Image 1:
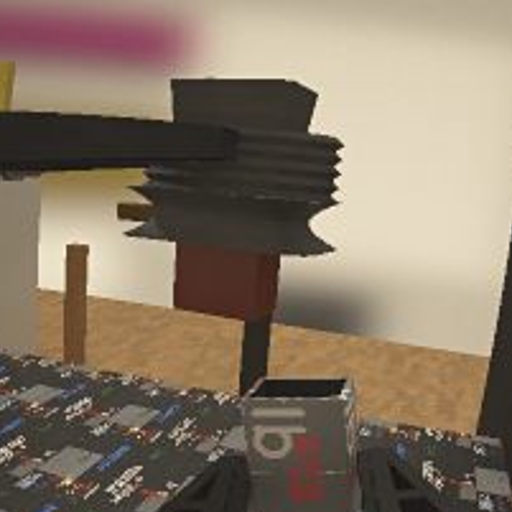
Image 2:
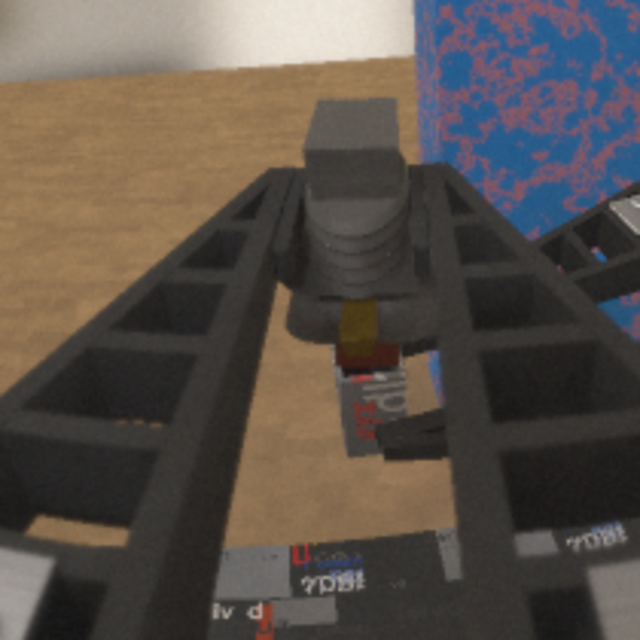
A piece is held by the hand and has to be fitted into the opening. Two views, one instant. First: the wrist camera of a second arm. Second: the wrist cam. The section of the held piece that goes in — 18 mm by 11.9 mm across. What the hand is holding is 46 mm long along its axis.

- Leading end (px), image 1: (224, 310)
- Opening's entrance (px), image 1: (299, 387)
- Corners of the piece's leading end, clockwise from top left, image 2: (342, 316), (397, 315), (398, 365), (337, 367)
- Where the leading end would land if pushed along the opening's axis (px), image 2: (373, 392)

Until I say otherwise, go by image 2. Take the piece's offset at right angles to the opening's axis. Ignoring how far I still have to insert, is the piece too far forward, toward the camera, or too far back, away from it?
It's too far forward.

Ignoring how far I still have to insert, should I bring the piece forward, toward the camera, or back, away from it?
I should bring it back.
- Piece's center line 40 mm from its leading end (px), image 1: (242, 113)

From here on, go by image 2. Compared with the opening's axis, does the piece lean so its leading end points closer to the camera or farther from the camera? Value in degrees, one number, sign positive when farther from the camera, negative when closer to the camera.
-10

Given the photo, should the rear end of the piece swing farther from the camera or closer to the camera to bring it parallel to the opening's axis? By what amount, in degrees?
Closer, 10°

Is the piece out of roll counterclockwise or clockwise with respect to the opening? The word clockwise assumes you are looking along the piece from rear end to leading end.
Clockwise

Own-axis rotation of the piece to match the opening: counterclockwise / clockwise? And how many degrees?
Counterclockwise, 8°
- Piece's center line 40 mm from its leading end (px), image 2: (356, 153)
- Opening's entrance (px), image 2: (365, 344)
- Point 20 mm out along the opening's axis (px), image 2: (360, 279)
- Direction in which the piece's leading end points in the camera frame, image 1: [-0.11, 0.96, 0.26]
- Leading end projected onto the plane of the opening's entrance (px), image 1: (232, 388)
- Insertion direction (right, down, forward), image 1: [0.05, 0.97, 0.23]
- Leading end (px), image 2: (368, 340)
